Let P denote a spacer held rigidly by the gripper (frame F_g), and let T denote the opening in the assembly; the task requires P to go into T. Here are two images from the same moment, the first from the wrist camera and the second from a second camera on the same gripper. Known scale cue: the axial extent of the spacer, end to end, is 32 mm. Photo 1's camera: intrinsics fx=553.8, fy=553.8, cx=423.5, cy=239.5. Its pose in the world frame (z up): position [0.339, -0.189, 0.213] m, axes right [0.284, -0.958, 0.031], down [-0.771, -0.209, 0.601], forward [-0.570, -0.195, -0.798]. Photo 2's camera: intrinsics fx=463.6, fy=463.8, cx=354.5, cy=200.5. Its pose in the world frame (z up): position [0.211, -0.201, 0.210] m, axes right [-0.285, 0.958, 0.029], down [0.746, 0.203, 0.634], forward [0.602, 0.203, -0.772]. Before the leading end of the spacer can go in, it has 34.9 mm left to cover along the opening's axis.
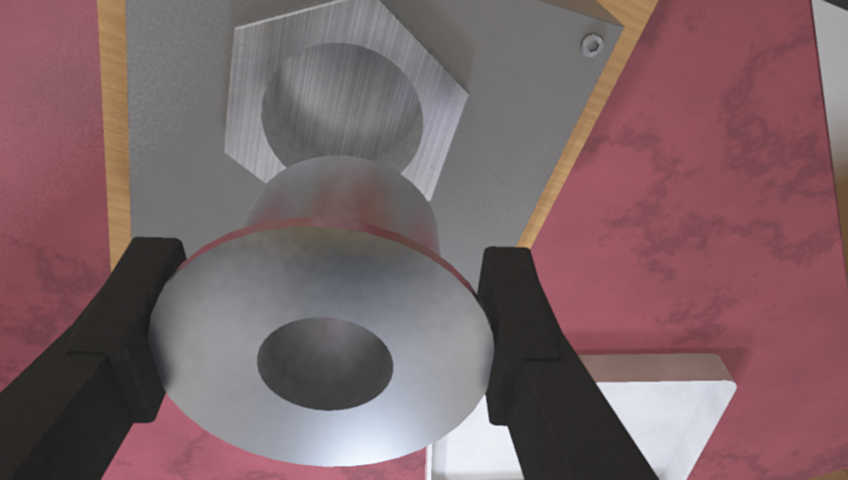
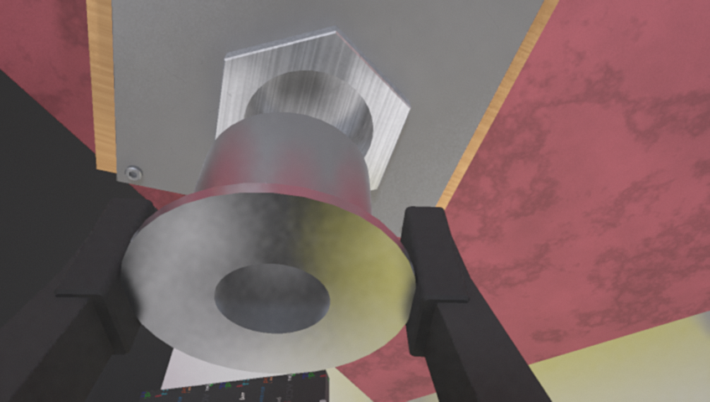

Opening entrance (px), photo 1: [343, 124]
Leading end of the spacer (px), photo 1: [344, 241]
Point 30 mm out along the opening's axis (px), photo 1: [329, 193]
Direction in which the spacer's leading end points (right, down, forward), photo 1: [-0.03, -0.57, 0.82]
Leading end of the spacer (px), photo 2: [287, 183]
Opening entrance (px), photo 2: [309, 131]
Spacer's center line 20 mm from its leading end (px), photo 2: [279, 250]
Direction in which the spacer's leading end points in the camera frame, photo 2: [-0.03, -0.66, 0.75]
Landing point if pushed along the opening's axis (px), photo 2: [298, 107]
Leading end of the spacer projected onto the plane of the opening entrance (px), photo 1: [356, 153]
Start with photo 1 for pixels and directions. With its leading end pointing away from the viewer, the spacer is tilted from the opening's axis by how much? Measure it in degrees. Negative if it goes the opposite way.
2.0
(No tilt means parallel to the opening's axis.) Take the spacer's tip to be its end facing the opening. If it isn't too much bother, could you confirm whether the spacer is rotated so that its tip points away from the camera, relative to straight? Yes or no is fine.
Yes
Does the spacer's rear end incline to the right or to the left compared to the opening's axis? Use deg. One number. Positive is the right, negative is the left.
-0.4
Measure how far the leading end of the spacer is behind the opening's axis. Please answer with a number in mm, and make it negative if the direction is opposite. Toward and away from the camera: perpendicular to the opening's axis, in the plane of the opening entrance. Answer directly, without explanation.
7
